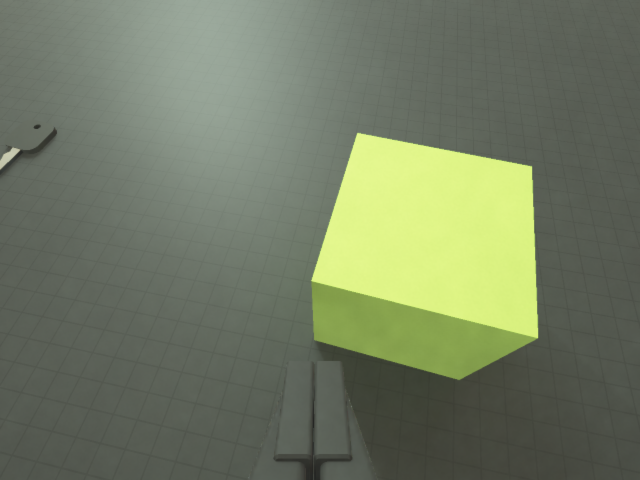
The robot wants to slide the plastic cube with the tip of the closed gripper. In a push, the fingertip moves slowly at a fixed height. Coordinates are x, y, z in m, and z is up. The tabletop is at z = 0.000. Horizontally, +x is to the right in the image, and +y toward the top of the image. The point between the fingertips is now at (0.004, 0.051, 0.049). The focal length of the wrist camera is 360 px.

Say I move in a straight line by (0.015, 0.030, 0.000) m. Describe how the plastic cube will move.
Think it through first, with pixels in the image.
The push goes from (314, 375) to (361, 274).
In the image, it goes mostly up.
The center of mass is at (410, 262). Projected to the push's height, it's at (423, 237).
The push's line passes left of the center of mass.
Pushing up, left of the center of mass, turns it clockwise.
Answer: It slides, and turns clockwise by about 5° (seen from above).

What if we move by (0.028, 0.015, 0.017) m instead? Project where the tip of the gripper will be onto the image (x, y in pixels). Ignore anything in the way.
(424, 301)

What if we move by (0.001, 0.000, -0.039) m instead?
(319, 395)
